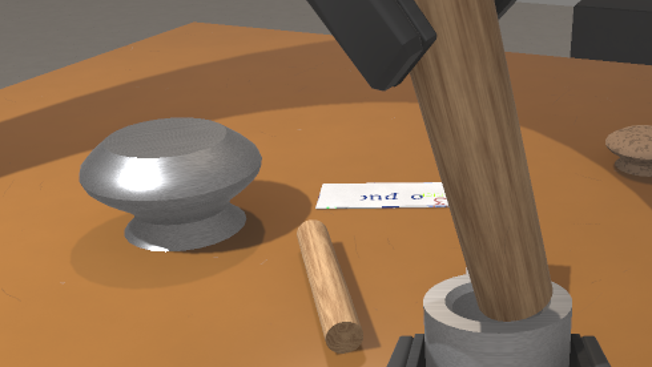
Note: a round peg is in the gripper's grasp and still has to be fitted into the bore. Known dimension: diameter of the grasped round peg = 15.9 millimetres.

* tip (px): (514, 295)
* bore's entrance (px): (497, 299)
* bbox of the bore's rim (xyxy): [452, 282, 543, 319]
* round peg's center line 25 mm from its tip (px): (489, 194)
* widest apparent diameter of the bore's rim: 91 px
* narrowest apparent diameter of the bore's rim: 37 px
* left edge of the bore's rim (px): (452, 299)
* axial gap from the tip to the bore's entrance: 3 mm
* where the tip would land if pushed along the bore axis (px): (514, 307)
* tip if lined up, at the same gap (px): (497, 287)
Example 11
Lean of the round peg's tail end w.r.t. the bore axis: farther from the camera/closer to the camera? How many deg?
16.3 deg closer
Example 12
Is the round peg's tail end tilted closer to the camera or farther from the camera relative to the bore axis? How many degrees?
16.3 deg closer
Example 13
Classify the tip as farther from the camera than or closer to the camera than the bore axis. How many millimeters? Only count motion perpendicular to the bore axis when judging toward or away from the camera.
4 mm closer
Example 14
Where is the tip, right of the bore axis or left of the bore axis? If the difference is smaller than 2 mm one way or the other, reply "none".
right
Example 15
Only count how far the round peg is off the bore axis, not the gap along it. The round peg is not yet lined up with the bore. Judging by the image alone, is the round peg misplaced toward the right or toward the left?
Toward the right
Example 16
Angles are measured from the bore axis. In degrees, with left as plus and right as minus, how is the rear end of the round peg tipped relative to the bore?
+11.7°
